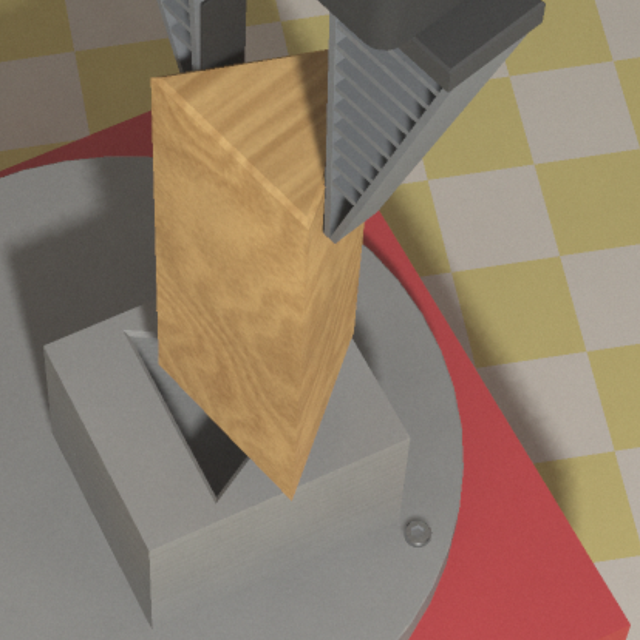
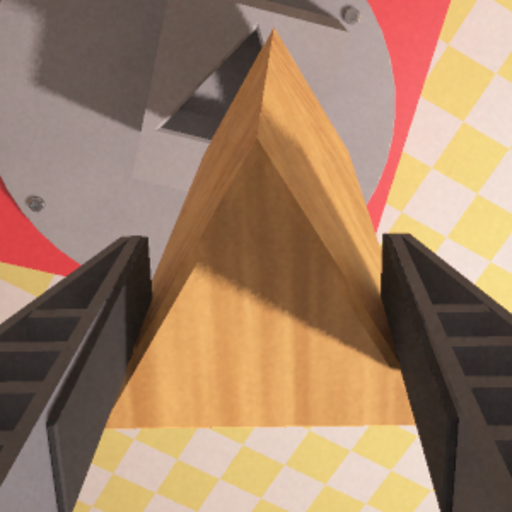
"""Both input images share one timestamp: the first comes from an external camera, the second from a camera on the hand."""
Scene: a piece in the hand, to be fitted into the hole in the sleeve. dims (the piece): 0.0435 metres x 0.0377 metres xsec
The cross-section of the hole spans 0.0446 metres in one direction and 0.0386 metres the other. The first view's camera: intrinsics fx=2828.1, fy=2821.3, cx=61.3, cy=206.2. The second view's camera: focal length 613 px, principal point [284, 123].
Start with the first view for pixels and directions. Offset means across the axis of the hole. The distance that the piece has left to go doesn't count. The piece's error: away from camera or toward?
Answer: Toward the camera.
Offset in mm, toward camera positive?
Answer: 8 mm
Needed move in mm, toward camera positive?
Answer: -8 mm
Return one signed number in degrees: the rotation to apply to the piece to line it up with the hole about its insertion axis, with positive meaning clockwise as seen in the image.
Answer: 15
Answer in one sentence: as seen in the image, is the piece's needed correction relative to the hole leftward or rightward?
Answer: Its needed correction is leftward.
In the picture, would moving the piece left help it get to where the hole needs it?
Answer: Yes
